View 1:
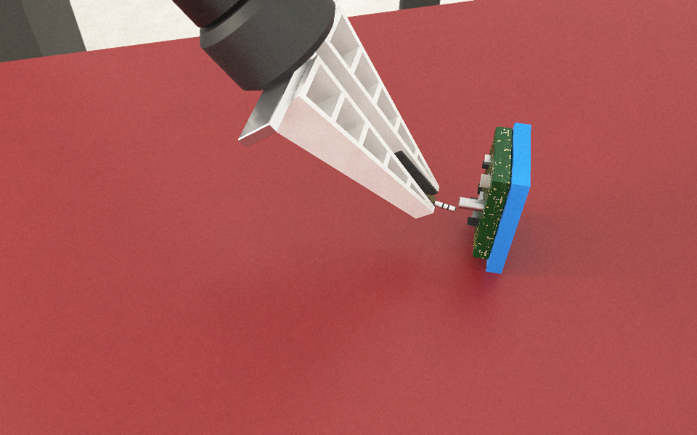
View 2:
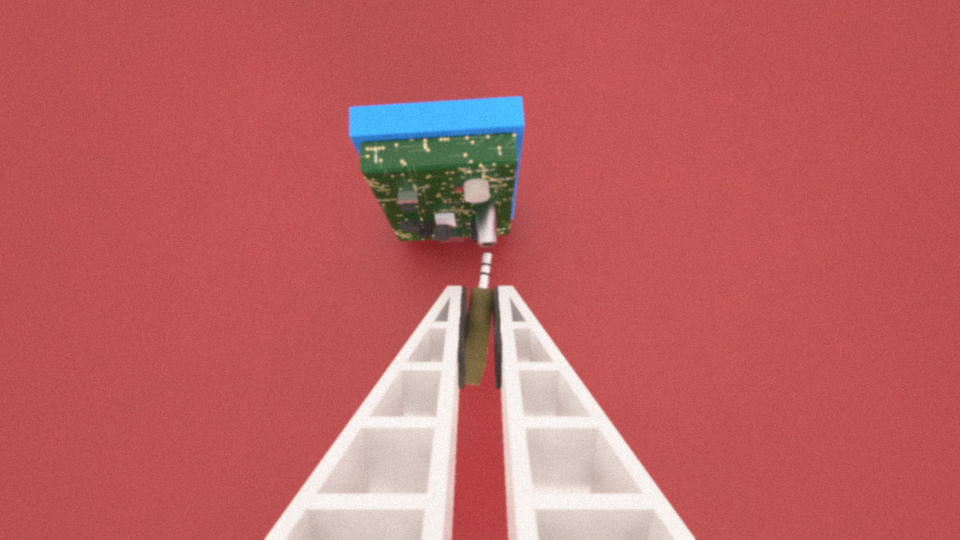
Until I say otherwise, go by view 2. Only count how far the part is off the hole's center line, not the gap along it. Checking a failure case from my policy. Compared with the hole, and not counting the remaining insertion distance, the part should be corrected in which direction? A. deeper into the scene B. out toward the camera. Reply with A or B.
B

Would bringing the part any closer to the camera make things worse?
No

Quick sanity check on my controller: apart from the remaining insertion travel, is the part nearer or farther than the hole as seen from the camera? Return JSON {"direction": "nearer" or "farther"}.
{"direction": "farther"}

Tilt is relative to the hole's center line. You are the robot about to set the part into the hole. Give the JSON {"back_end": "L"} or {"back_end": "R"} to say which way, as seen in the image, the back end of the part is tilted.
{"back_end": "L"}
